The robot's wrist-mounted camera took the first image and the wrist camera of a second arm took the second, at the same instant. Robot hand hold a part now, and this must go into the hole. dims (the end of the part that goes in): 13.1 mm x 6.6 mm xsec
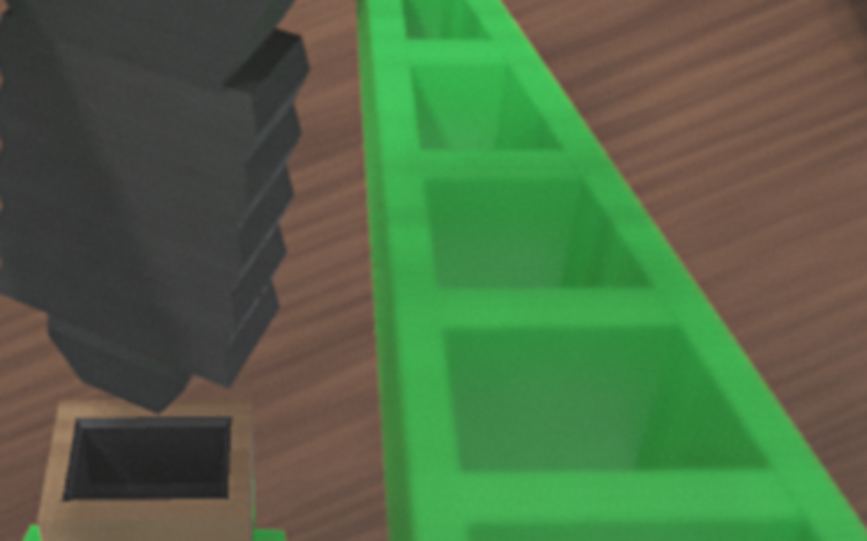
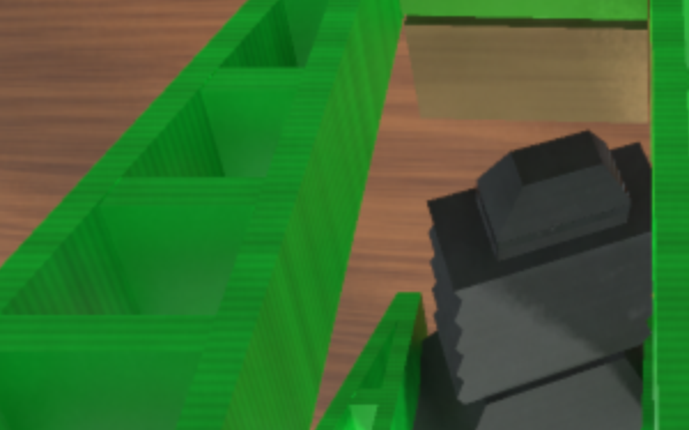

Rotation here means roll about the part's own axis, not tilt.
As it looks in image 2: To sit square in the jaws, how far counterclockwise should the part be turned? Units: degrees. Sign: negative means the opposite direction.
-23
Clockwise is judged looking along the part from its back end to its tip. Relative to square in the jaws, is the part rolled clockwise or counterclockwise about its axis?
clockwise
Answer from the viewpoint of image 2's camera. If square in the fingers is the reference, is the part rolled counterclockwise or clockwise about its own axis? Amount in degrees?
counterclockwise, 23 deg
